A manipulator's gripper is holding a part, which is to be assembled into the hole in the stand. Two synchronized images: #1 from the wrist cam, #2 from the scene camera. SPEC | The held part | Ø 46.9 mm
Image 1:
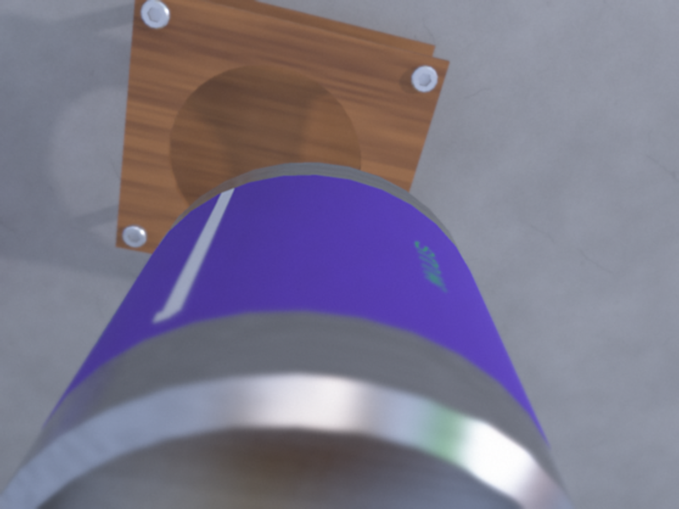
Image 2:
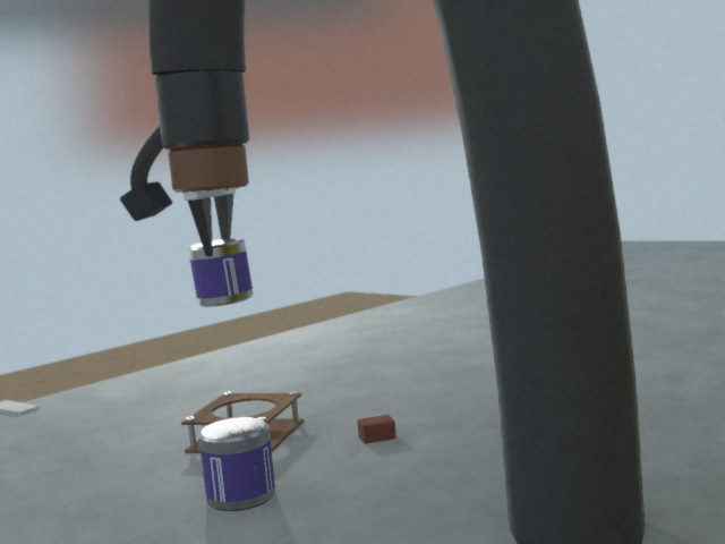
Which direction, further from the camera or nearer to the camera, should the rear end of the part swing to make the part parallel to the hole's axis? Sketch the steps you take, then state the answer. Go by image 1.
If it were straight, the part would be seen about 34° from end-on
It's seen about 30° from end-on
Its rear end leans 34 - 30 = 4° nearer to the camera, so its leading end points further from the camera
So: Further

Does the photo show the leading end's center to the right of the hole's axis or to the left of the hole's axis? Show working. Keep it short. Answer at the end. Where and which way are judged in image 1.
Leading end at (310, 313), hole at (265, 163)
Gap along the axis ≈ 88.7 mm
Pushed straight in, it lands at (315, 132)
Its miss has a component of 45.8 px to the right
Scale that way ≈ 3.65 px/mm
Offset = 45.8 / 3.65 = 12.5 mm
So: Right

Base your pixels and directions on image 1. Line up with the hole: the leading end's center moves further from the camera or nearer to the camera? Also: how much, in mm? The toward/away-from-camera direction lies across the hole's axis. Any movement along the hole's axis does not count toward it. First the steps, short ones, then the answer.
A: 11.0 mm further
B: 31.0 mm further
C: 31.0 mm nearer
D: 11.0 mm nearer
Image 1: leading end at (310, 313), hole at (265, 163)
Image 2: leading end at (226, 300), hole at (244, 407)
Let g be the gap along the axis, d the offset away from image 1's camera, and s the offset to the right in image 1
s ≈ 12.5 mm
In image 1 it looks 19.6 mm out along the axis: 0.35 g + 0.93 d - 0.1 s = 19.6
In image 2 it looks 89.6 mm out along the axis: 0.96 g - 0.11 d + 0.25 s = 89.6
Solving: g = 88.8 mm, d = -11.0 mm
So: A

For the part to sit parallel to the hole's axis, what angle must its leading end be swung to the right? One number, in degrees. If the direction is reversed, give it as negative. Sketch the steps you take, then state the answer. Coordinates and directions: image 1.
Leading end at (310, 313)
30 mm back along its center line: (300, 461)
If it were straight, that would be at (306, 474)
The difference has a component of 7.6 px to the left
At about 9.67 px/mm, that's 7.6 / 9.67 = 0.8 mm
Its rear end leans asin(0.8 / 30) = 2° that way, so its leading end points to the right
So: -2
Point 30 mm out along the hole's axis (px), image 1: (254, 206)
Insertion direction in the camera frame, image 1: [-0.03, -0.47, 0.88]
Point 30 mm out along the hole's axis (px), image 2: (240, 372)
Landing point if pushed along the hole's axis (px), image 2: (237, 403)
